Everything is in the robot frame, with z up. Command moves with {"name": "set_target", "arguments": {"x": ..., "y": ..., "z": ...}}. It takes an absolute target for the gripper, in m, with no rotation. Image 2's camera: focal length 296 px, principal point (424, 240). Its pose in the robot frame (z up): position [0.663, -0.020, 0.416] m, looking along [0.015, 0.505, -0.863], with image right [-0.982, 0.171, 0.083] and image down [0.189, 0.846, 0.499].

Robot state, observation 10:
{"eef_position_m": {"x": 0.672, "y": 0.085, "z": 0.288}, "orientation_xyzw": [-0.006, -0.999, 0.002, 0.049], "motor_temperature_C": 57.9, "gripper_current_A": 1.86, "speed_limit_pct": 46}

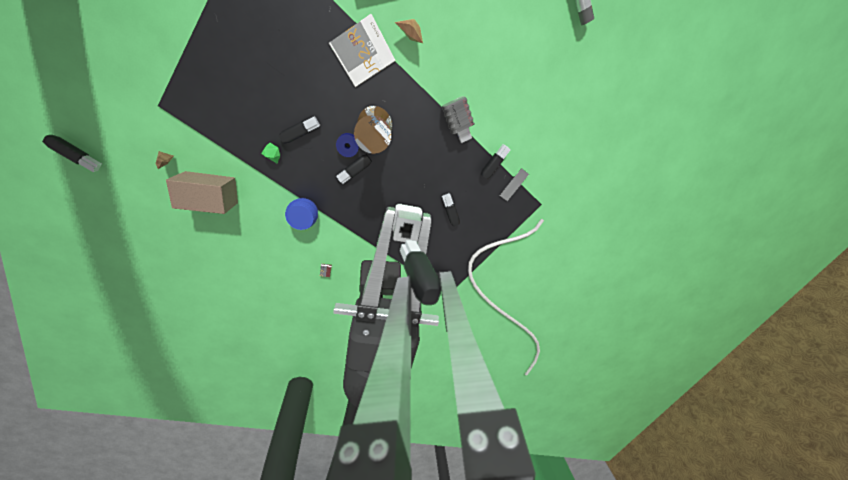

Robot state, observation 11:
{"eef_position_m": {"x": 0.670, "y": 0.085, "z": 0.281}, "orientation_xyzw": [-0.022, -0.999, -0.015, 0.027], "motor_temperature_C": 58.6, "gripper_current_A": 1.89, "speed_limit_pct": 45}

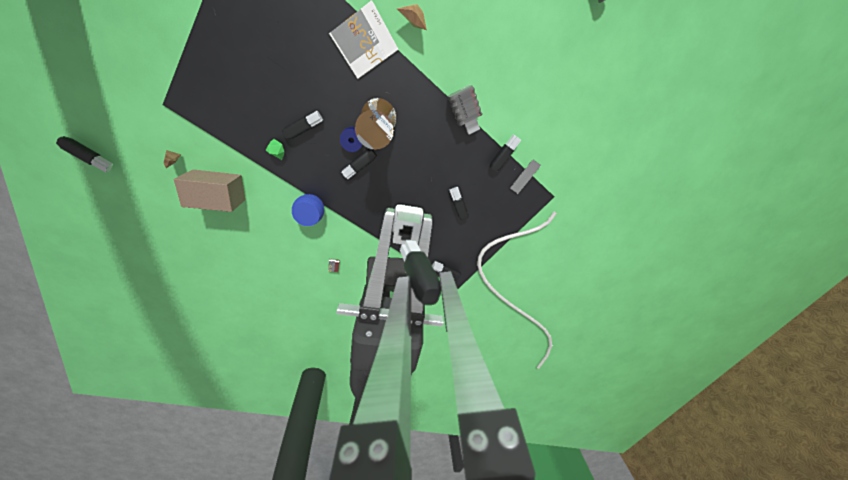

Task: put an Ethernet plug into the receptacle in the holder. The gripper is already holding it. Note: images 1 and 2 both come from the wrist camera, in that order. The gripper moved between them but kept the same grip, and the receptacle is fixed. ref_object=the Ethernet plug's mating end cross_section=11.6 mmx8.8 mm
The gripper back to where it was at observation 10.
{"name": "set_target", "arguments": {"x": 0.672, "y": 0.085, "z": 0.288}}
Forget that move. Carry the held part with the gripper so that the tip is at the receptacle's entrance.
{"name": "set_target", "arguments": {"x": 0.670, "y": 0.081, "z": 0.268}}
